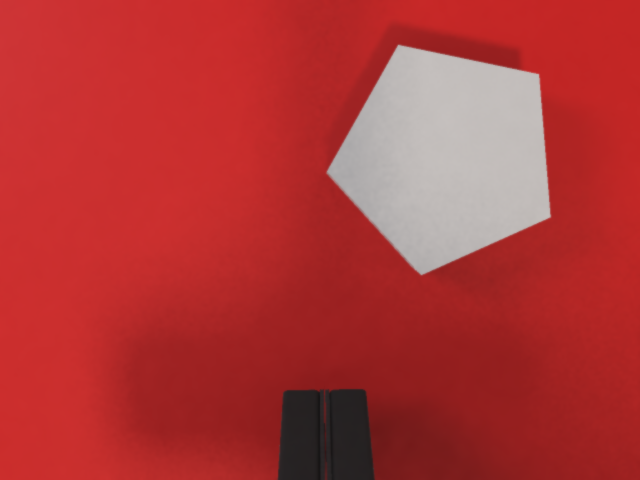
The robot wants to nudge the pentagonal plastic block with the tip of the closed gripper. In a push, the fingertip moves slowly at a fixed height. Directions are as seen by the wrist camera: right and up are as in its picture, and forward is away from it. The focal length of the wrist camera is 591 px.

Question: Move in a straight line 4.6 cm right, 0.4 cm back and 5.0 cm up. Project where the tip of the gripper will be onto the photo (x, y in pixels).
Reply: (523, 214)

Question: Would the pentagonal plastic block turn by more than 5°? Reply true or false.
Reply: true
